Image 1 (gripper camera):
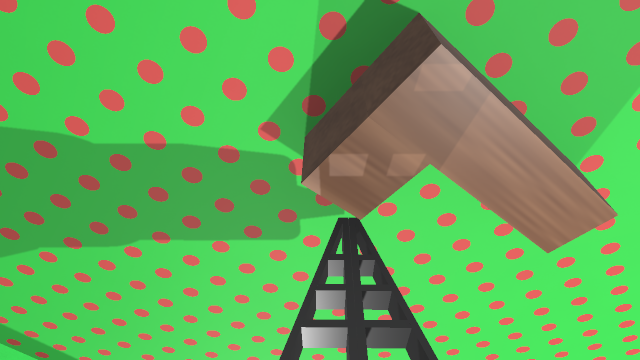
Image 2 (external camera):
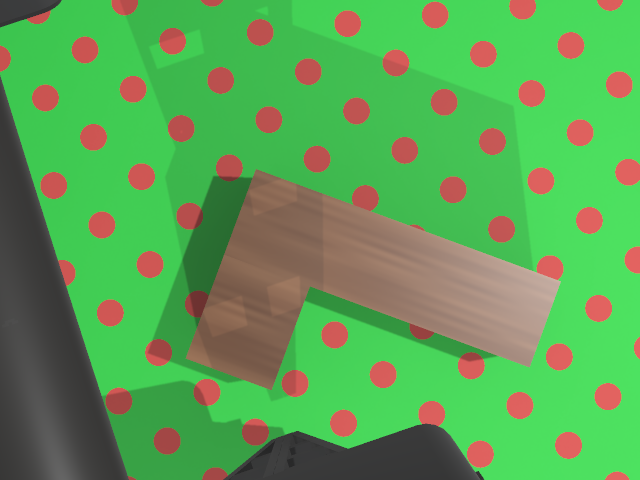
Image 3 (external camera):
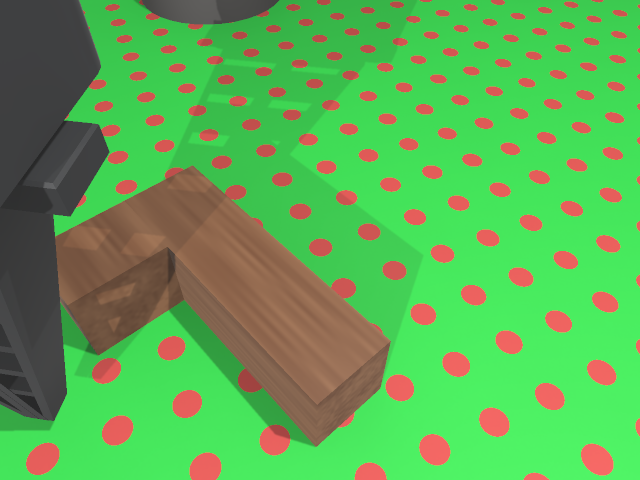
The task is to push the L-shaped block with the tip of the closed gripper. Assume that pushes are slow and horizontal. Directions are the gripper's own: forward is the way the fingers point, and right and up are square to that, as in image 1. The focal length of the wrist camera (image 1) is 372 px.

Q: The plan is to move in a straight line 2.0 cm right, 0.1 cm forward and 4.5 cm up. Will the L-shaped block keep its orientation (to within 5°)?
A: No

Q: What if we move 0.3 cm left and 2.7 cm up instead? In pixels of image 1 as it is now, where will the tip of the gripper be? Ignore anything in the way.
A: [343, 175]

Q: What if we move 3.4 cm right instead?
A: [426, 224]
